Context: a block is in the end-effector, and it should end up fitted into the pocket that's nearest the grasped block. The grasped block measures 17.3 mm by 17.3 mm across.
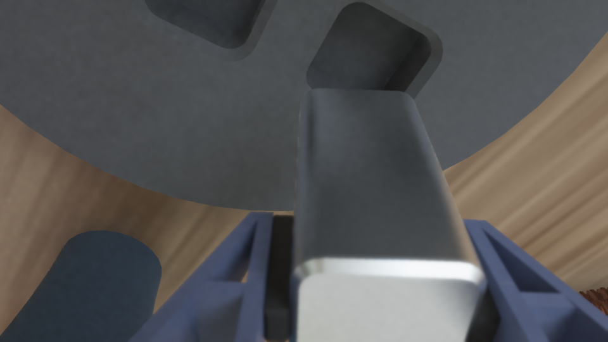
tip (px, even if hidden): x=353, y=138
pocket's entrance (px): x=368, y=68
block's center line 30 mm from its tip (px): x=373, y=277
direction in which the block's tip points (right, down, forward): [0.02, -0.55, 0.83]
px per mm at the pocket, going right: 5.5
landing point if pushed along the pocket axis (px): x=345, y=85
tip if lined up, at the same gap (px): x=381, y=118
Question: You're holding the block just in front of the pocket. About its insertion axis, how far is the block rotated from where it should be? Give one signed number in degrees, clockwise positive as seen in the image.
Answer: -26°
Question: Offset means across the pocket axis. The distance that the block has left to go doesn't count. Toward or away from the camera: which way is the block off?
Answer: Away from the camera
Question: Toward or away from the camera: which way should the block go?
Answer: Toward the camera
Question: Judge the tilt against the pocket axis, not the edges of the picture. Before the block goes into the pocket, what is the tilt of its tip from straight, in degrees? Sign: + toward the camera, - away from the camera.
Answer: -4°
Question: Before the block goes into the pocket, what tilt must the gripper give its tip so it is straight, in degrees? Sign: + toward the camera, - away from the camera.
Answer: +4°
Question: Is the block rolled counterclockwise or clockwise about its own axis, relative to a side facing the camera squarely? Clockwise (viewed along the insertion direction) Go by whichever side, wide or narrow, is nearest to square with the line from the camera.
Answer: clockwise
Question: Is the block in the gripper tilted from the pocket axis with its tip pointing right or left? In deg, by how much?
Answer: 0°
